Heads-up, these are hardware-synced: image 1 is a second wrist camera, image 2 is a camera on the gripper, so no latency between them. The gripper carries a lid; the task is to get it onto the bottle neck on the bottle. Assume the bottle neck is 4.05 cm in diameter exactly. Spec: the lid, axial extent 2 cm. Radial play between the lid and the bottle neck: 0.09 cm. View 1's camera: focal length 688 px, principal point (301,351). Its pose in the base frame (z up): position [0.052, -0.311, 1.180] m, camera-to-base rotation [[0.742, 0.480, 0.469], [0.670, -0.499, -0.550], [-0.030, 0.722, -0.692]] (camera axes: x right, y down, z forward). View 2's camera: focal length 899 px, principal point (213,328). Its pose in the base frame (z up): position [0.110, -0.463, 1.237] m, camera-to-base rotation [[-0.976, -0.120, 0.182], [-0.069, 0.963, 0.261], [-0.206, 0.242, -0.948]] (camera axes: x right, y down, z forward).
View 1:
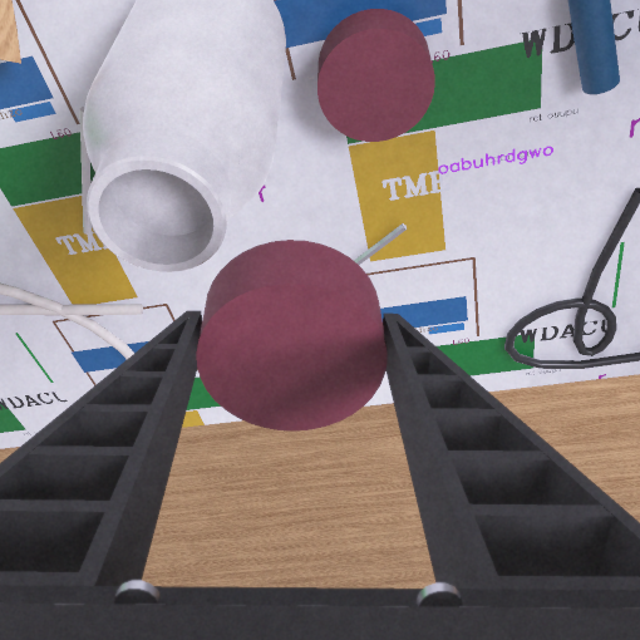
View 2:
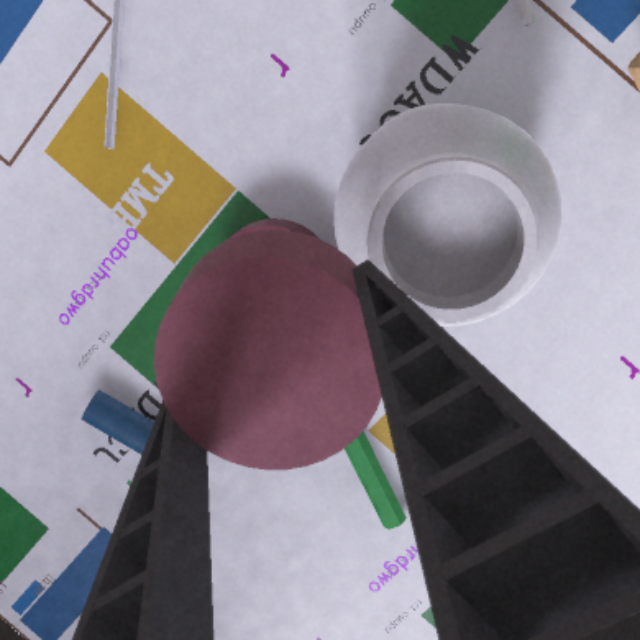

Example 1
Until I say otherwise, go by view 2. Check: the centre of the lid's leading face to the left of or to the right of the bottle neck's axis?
left
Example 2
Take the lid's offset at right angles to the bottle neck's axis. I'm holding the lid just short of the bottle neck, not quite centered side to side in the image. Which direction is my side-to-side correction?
Rightward.
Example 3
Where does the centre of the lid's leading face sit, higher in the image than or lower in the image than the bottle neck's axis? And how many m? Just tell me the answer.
0.0170 m lower
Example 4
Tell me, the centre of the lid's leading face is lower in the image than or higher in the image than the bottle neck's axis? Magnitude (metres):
0.0170 m lower
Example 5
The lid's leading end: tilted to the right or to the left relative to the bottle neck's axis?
left
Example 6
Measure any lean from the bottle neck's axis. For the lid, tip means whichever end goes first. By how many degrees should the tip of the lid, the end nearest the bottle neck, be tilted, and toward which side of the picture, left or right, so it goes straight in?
3° to the right
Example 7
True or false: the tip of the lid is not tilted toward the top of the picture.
False
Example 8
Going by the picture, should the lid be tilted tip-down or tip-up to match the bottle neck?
tip-down
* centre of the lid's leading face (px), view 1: (292,316)
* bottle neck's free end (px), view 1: (156,219)
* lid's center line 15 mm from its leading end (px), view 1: (292,350)
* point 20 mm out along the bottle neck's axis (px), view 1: (143,263)
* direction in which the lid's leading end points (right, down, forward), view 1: [0.00, -0.63, 0.78]
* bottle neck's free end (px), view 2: (451,242)
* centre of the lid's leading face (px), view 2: (276,331)
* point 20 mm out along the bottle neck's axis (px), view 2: (456,256)
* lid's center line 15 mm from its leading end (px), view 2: (270,358)
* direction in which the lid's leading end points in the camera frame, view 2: [0.15, -0.36, 0.92]
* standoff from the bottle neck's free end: 0.0287 m
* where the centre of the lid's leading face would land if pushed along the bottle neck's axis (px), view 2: (292,304)
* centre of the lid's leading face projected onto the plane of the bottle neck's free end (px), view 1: (296,250)
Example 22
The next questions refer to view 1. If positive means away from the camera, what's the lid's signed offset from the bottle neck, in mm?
+1.3 mm
